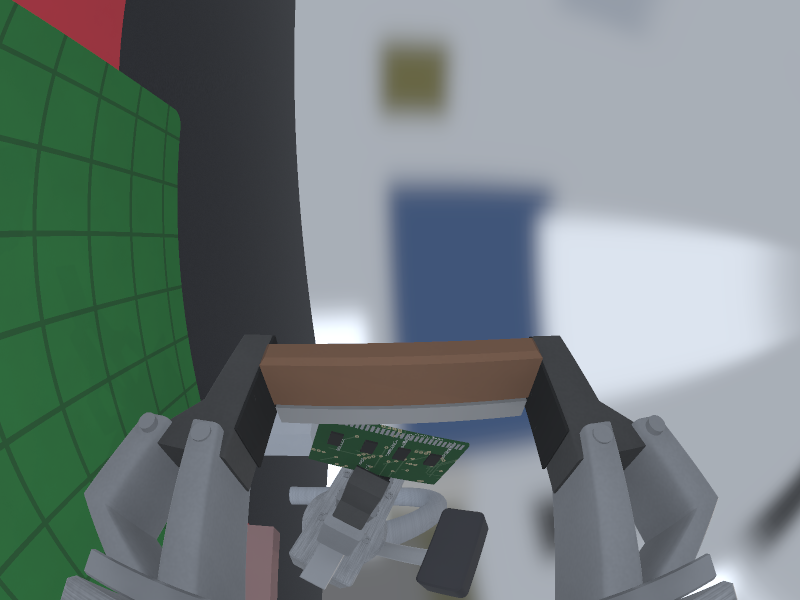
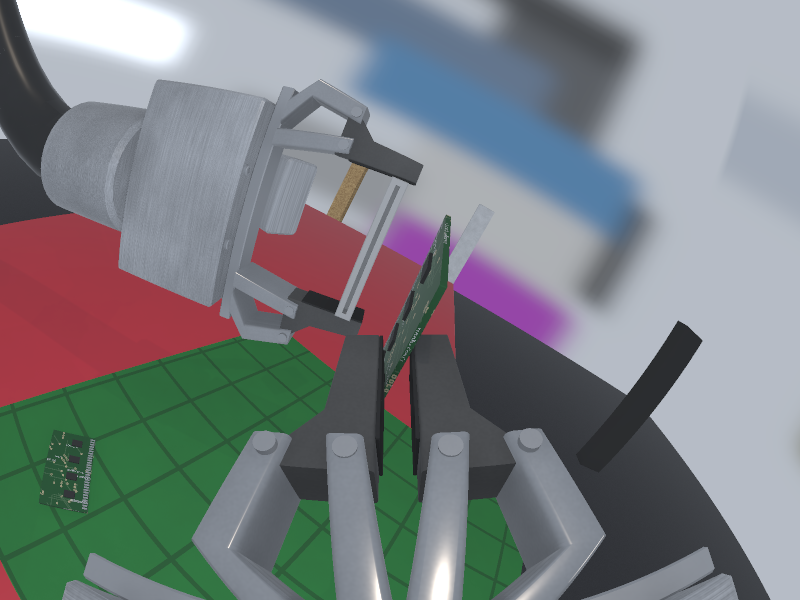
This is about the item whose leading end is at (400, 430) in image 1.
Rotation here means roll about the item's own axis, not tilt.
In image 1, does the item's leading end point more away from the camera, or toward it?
Toward

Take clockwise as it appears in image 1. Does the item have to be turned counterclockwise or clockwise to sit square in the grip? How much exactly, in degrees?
Clockwise, 19°

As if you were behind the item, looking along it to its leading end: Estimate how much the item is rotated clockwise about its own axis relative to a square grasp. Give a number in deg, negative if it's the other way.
19

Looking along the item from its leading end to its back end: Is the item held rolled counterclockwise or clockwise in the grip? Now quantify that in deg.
Counterclockwise, 19°

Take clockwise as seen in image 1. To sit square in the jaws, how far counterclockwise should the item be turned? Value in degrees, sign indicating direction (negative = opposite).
-19
